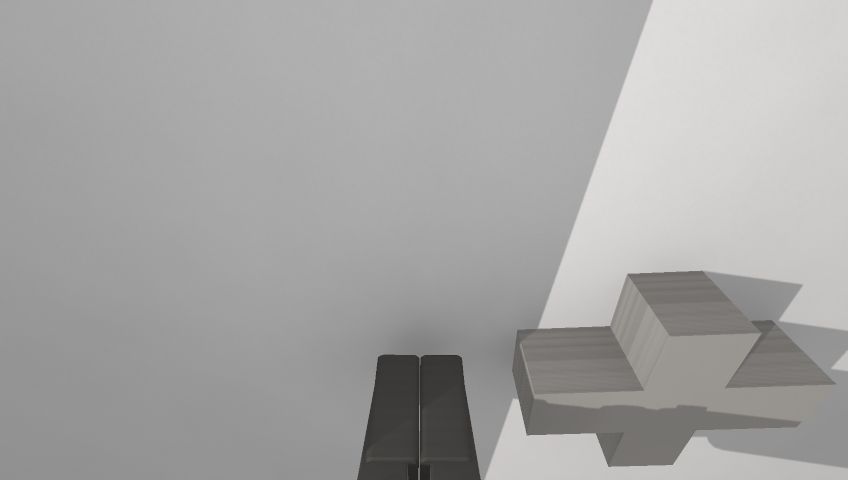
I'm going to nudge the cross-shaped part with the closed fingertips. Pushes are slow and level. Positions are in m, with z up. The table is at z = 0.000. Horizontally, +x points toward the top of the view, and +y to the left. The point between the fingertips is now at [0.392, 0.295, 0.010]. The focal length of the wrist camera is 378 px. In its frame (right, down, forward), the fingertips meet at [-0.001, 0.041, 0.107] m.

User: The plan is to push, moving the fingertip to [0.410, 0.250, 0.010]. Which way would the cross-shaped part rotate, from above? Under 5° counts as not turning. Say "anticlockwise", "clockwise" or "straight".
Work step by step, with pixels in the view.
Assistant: The push goes from [419, 384] to [597, 341].
In the view, it goes mostly right.
The center of mass is at [651, 376].
The push's line passes above the center of mass.
Pushing right, above the center of mass, turns it clockwise.
Answer: clockwise
